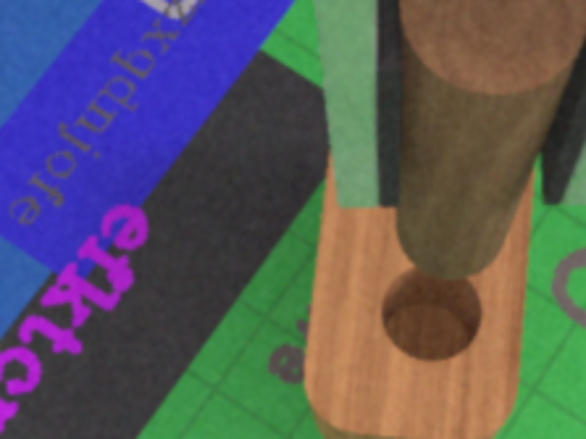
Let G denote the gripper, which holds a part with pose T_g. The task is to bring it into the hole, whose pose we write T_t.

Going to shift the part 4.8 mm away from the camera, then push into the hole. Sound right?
No. That move goes the wrong way. Tilt the part's upper end 4° away from the camera, pivoting on its tip. Move the part 4.8 mm towards the camera. Then push it straight in.
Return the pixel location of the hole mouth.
[431, 312]
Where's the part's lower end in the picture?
[451, 225]
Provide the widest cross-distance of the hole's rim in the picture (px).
101
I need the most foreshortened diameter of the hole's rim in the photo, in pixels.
97
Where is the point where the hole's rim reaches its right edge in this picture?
[481, 322]
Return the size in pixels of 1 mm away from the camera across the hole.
7.4
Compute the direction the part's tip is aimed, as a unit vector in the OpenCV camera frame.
[-0.03, 0.15, 0.99]
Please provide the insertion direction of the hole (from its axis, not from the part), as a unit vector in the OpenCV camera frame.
[-0.05, 0.21, 0.98]
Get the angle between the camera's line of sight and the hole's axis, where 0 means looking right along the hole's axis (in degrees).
15
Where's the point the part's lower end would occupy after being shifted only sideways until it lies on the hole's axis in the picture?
[441, 264]
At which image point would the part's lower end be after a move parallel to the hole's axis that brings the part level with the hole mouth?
[440, 278]
